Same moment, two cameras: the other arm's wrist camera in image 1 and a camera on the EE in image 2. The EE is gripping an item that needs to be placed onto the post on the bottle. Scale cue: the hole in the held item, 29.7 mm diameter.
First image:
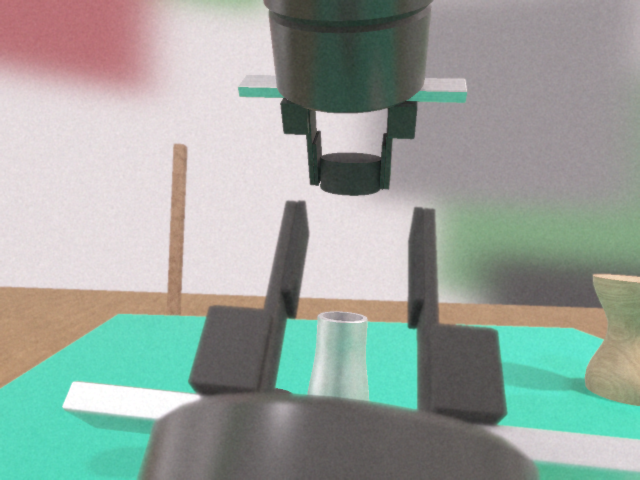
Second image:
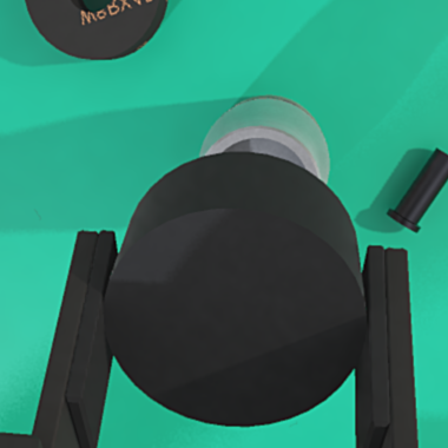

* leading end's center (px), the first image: (350, 188)
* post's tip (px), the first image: (342, 316)
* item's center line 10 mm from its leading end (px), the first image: (350, 171)
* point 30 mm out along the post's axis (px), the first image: (345, 265)
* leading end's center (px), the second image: (240, 259)
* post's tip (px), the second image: (257, 190)
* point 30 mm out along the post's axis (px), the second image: (252, 211)
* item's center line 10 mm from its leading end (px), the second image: (236, 295)
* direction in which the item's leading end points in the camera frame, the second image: [0.13, -0.54, 0.83]
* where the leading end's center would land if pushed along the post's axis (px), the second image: (257, 191)
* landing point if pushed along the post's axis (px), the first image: (342, 316)
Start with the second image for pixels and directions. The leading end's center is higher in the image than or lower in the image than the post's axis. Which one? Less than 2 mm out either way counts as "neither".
neither
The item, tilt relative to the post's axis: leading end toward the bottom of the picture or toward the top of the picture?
up
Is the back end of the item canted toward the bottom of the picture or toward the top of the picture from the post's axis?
down
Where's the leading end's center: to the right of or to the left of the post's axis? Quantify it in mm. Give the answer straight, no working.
0.0 mm
